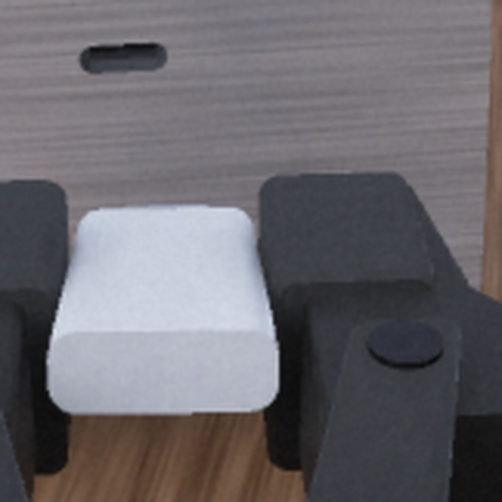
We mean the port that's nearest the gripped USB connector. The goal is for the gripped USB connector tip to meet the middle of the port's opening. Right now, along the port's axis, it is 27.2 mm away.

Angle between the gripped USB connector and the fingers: 17.2°

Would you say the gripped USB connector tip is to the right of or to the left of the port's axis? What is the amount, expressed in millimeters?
3.9 mm right

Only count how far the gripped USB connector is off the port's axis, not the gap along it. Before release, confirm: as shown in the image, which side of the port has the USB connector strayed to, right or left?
Right
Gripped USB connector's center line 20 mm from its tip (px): [164, 282]
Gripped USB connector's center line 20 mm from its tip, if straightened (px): [169, 356]

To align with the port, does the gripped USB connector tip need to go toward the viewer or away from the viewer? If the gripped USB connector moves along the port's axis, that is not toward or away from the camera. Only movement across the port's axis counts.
Toward

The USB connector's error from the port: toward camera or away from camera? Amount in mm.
Away from camera, 2.4 mm.
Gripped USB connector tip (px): [165, 218]
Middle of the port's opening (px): [123, 58]
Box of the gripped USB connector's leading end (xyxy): [117, 203, 214, 233]

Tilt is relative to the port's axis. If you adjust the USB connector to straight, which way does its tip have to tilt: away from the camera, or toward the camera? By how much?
Toward the camera, 17.2 degrees
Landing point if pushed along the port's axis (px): [162, 80]
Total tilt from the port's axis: 17.2°
